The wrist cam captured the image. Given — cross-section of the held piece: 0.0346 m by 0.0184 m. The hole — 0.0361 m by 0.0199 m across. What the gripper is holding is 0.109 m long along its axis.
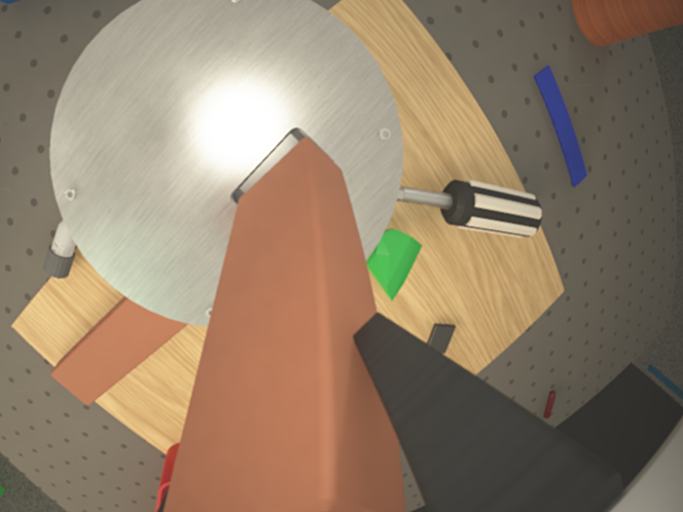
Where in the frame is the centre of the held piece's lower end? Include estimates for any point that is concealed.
[289, 185]

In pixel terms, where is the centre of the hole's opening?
[282, 181]

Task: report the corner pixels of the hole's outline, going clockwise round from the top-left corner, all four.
[296, 127], [334, 164], [268, 233], [230, 198]

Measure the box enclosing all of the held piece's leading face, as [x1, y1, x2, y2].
[241, 138, 338, 226]

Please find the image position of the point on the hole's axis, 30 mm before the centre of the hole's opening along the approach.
[293, 195]

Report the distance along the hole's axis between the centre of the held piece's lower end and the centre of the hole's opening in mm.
Can't tell exactly from nearly end-on: about 1 to 16 mm. A side view would help.

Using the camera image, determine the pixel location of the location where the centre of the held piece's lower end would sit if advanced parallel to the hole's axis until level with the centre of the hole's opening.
[286, 181]

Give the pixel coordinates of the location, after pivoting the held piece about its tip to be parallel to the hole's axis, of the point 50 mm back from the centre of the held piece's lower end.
[316, 219]

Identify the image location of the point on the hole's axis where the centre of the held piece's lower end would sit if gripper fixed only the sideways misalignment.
[285, 185]

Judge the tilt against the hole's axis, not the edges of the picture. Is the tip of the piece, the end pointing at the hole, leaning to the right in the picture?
Yes

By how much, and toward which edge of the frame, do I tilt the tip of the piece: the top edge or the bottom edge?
18° toward the bottom edge

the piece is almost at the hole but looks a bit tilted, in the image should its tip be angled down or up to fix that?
its tip should be angled down.

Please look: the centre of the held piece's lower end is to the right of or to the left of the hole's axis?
right
